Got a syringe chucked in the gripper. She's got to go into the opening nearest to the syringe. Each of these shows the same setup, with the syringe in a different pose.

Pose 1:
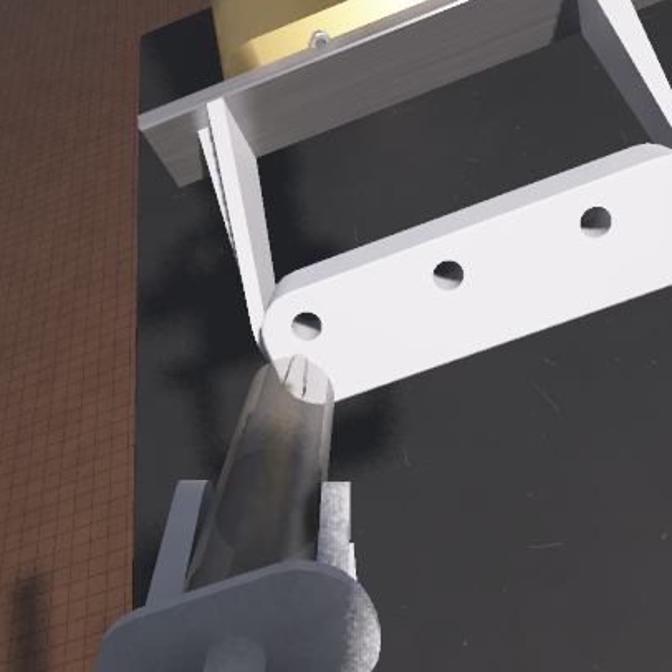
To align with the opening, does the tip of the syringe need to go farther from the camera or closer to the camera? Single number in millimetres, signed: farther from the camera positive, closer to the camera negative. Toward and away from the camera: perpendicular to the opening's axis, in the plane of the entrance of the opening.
0
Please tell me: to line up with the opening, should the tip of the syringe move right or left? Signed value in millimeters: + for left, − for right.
0
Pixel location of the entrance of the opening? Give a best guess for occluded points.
(306, 326)
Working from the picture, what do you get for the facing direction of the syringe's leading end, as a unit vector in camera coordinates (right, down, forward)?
[-0.01, -0.37, 0.93]

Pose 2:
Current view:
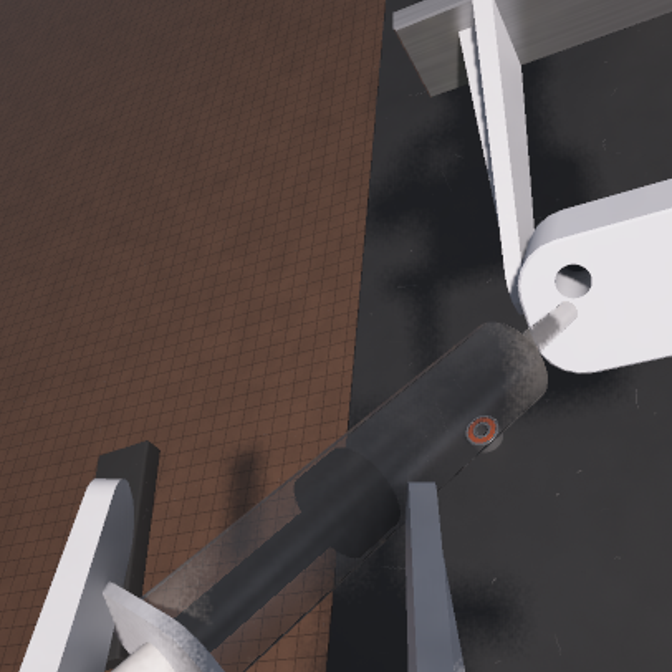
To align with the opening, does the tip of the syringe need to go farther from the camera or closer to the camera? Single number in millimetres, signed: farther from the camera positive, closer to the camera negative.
-1
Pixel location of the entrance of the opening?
(573, 281)
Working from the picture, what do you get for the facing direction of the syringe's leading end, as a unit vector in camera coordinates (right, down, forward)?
[0.67, -0.52, 0.53]

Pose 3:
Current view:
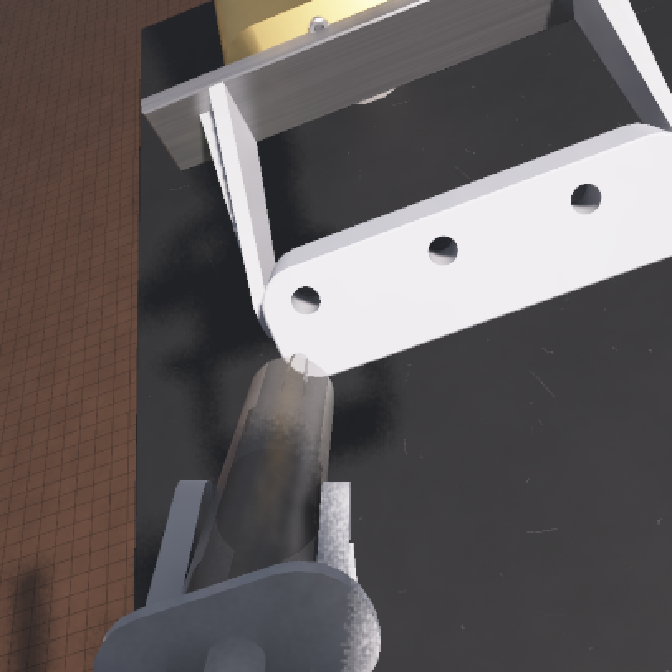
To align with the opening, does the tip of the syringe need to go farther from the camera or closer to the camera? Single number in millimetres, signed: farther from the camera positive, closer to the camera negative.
-3
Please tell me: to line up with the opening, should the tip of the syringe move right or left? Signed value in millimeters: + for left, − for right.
1
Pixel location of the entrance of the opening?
(306, 300)
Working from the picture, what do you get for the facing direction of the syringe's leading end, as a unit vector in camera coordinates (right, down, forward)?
[-0.01, -0.37, 0.93]

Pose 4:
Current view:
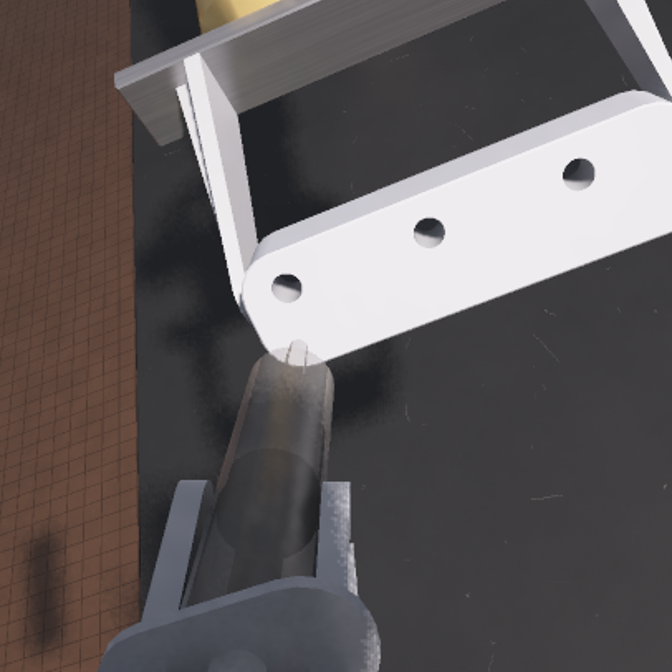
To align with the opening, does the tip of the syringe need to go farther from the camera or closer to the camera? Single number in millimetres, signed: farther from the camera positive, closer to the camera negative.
-3
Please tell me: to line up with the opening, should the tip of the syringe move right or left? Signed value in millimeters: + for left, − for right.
4
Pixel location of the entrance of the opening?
(286, 288)
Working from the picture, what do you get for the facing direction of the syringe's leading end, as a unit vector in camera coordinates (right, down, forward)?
[-0.01, -0.42, 0.91]

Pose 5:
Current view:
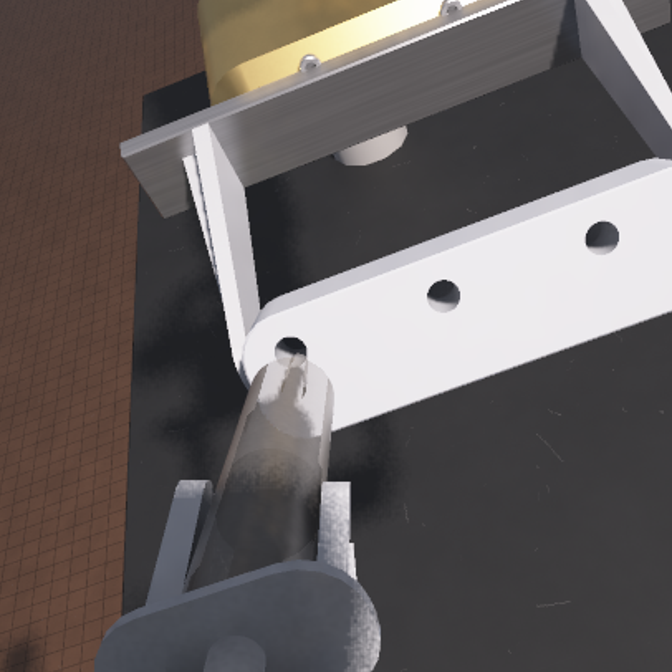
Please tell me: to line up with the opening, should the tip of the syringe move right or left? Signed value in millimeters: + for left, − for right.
2
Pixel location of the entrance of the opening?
(290, 352)
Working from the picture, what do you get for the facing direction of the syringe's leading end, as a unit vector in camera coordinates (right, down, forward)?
[-0.01, -0.37, 0.93]

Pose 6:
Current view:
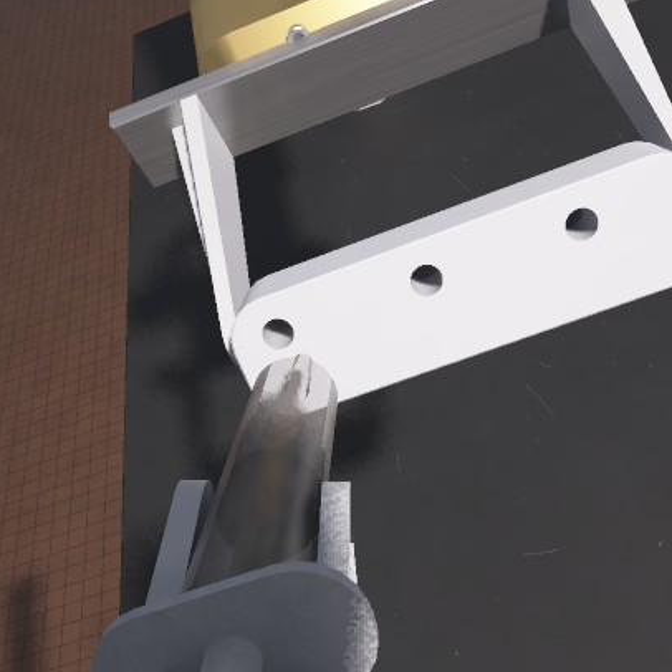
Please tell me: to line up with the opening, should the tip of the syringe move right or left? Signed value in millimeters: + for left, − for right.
5
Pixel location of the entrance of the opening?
(278, 333)
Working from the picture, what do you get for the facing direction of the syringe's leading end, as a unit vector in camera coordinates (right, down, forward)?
[0.00, -0.37, 0.93]

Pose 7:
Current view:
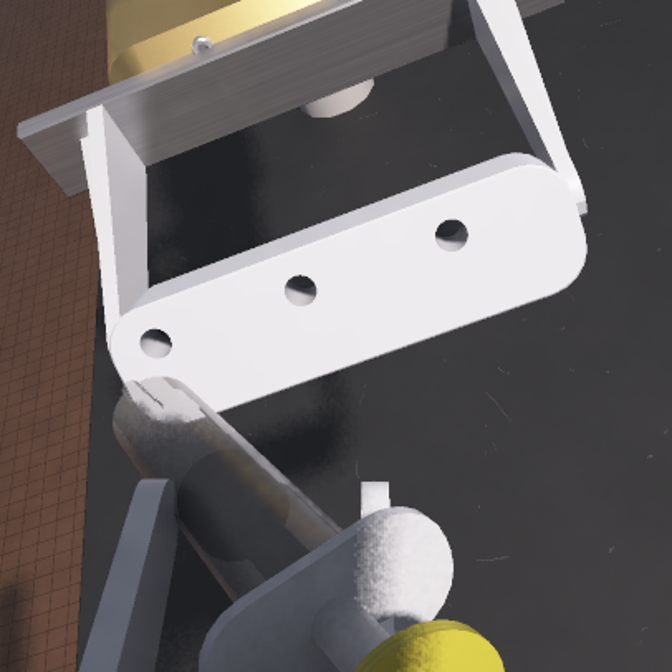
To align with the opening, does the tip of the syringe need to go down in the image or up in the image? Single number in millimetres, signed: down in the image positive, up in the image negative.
-2
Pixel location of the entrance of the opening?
(155, 343)
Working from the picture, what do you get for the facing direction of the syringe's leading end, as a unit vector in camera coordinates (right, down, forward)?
[-0.49, -0.27, 0.83]

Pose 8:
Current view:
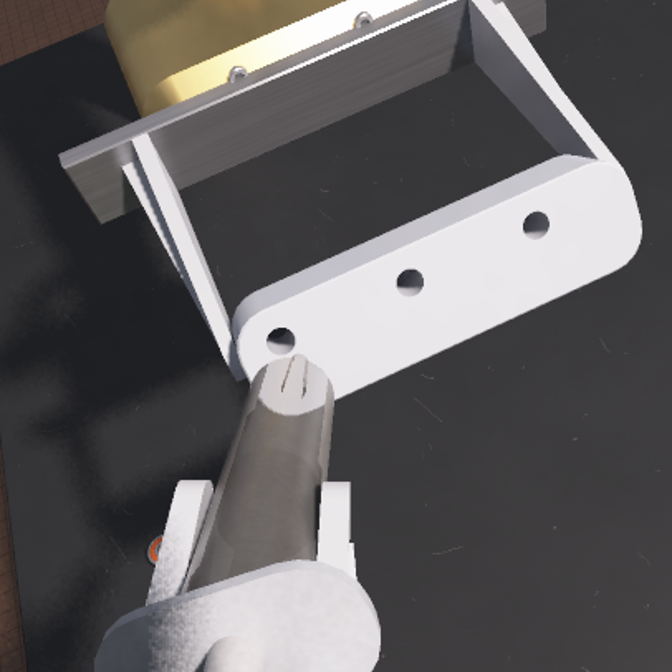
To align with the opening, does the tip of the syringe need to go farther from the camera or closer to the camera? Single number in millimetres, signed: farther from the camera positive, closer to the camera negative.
4
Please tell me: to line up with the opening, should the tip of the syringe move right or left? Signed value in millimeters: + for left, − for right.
2
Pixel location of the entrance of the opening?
(281, 341)
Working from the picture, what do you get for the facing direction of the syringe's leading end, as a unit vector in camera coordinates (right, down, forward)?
[-0.01, -0.37, 0.93]
